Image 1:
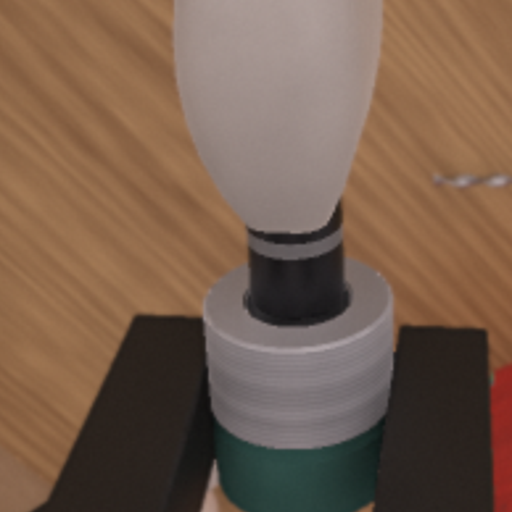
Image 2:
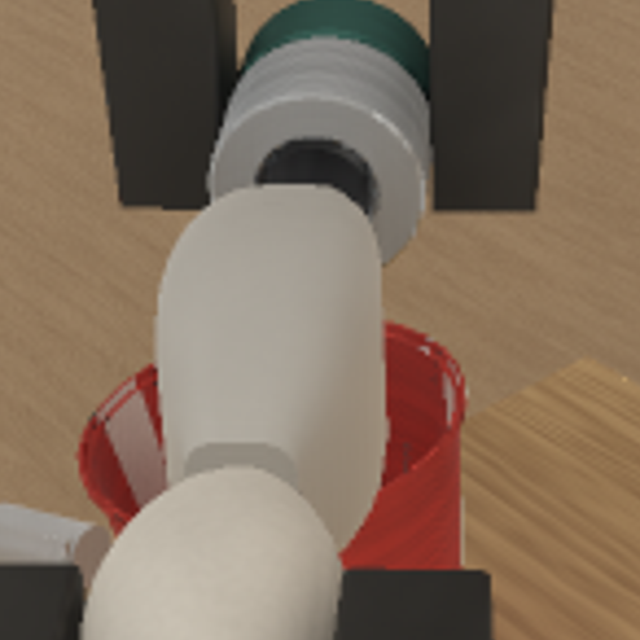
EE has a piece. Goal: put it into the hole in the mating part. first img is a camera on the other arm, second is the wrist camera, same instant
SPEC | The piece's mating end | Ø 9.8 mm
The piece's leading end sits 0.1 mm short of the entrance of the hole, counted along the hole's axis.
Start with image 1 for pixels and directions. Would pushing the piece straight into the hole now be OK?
Yes. It's lined up and straight, so push it straight in.
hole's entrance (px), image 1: (298, 297)
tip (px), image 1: (298, 295)
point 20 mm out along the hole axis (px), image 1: (289, 123)
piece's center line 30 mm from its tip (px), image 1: (284, 27)
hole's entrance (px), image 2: (316, 193)
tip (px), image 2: (316, 193)
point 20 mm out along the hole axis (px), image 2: (290, 307)
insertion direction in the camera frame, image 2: [0.03, -0.51, 0.86]
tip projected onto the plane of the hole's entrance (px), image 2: (316, 193)
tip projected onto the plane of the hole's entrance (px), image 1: (298, 297)
